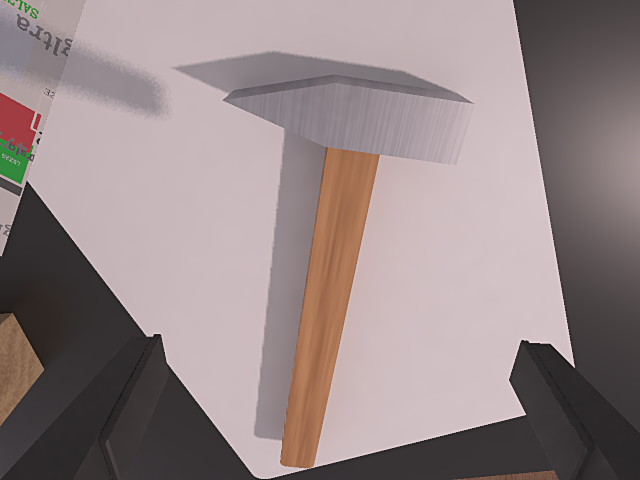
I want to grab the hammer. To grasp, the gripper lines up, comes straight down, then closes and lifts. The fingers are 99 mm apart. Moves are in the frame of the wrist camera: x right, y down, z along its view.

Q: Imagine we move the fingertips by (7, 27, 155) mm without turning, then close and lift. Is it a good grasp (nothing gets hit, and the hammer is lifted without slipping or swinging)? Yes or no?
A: No

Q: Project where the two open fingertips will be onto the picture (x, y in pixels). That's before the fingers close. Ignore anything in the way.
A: (262, 332) and (415, 335)

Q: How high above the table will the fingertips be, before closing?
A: 10 mm
